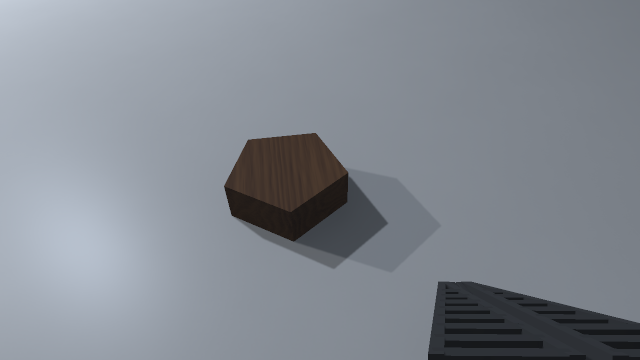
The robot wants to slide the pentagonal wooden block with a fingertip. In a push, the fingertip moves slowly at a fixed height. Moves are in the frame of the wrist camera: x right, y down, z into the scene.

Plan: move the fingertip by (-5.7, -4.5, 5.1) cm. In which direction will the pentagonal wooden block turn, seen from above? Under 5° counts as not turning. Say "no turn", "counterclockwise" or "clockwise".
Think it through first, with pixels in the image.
The push goes from (454, 298) to (289, 163).
In the image, it goes mostly left.
The center of mass is at (287, 181). Projected to the push's height, it's at (286, 177).
The push's line passes above the center of mass.
Pushing left, above the center of mass, turns it counterclockwise.
Answer: counterclockwise
